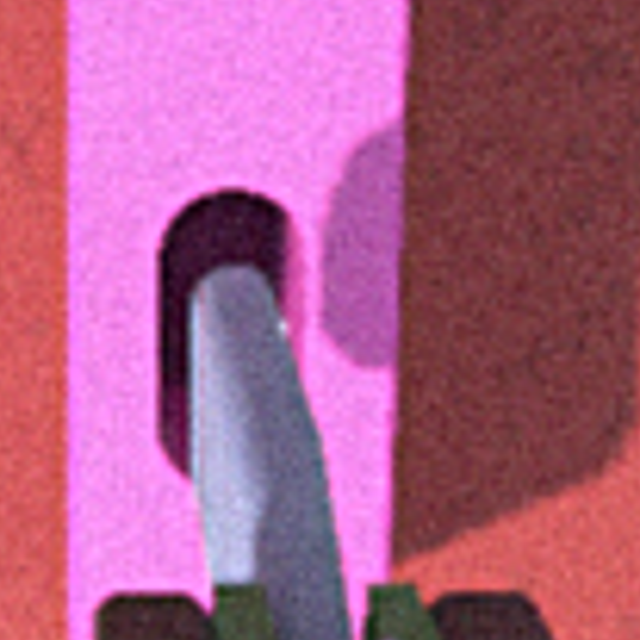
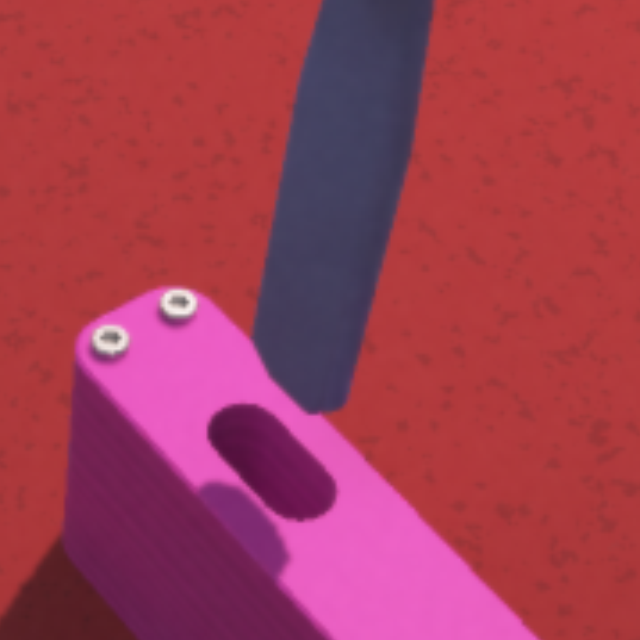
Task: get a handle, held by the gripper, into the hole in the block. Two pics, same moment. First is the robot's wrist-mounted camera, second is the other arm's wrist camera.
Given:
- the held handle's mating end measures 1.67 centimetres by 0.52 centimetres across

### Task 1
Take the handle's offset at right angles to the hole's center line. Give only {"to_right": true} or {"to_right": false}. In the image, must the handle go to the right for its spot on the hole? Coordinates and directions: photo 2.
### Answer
{"to_right": false}
